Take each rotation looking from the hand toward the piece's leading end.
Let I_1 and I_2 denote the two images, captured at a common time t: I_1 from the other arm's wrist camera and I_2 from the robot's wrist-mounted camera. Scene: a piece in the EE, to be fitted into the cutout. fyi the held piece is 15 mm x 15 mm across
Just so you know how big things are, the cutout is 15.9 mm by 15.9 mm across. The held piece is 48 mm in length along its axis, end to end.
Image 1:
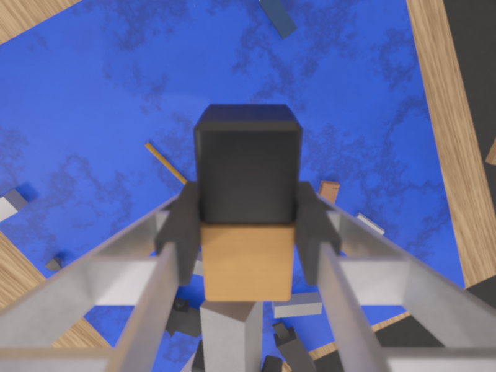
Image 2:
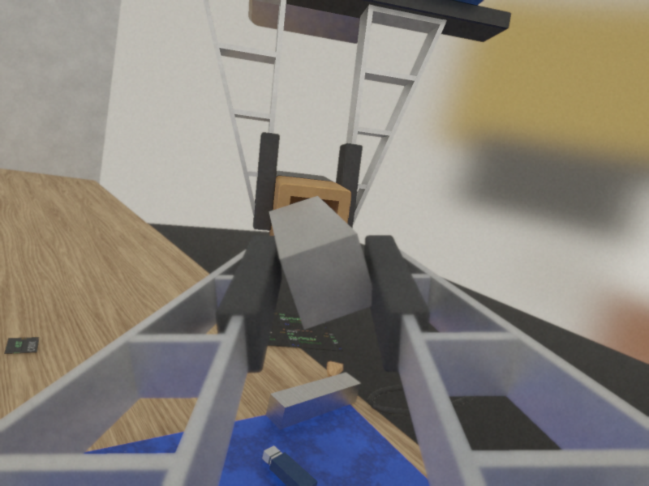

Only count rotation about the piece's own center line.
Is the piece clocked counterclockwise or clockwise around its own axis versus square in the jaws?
Counterclockwise
